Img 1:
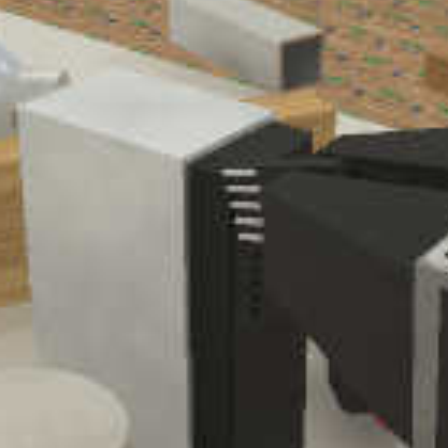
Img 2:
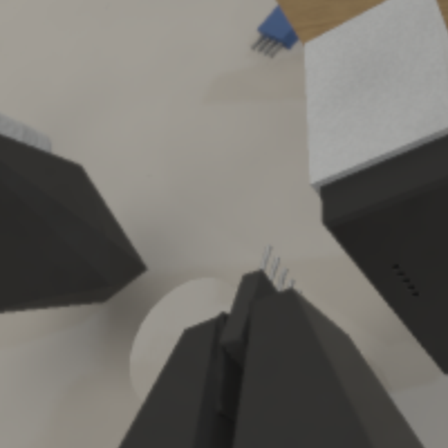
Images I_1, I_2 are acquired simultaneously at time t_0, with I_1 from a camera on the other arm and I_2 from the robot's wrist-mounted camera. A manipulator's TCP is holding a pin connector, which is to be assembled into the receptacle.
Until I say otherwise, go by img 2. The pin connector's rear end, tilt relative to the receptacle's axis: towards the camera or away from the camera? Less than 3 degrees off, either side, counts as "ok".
Towards
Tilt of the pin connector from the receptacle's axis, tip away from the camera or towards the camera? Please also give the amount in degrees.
13.8 degrees away
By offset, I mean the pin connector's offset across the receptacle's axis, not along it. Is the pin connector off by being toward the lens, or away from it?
Toward the lens, 14.6 mm.
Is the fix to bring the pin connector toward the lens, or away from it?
Away from the lens, 14.6 mm.
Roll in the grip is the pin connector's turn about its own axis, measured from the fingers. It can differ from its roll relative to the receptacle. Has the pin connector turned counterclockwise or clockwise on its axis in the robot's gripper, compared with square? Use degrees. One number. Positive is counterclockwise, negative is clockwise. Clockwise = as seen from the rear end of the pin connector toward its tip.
-3.7
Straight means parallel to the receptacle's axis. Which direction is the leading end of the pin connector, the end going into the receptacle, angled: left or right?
right
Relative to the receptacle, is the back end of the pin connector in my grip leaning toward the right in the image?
No
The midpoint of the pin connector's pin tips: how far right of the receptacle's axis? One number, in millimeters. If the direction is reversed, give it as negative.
-20.8
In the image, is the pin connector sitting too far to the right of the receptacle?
No
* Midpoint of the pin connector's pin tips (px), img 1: (233, 205)
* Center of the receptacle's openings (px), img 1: (256, 284)
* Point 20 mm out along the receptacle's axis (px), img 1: (358, 321)
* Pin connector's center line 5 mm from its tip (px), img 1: (257, 205)
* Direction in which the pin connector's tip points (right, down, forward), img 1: [-0.73, -0.03, 0.69]
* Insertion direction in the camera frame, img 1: [-0.80, -0.27, 0.54]
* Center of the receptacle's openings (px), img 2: (406, 281)
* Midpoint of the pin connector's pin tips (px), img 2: (284, 269)
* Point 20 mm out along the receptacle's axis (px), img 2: (418, 378)
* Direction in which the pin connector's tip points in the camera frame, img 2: [0.18, -0.75, 0.64]
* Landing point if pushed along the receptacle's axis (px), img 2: (284, 242)
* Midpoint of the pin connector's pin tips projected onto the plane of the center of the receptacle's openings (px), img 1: (203, 195)
